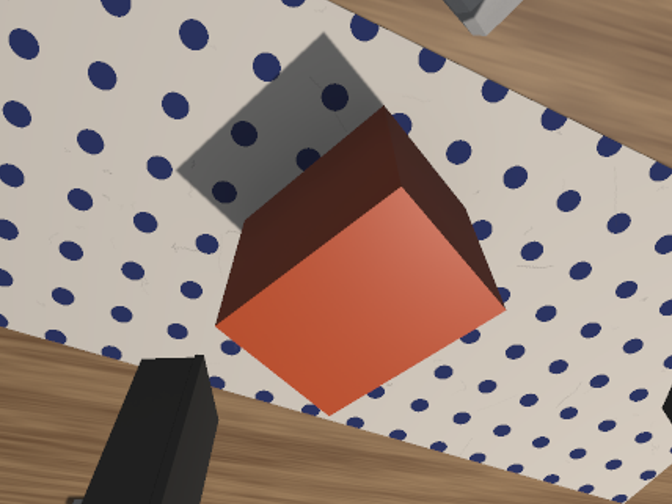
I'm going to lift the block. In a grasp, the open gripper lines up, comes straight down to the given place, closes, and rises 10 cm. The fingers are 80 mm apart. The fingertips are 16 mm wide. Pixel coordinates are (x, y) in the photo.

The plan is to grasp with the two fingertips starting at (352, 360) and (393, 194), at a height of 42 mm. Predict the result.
A finger hits the block on the way in.
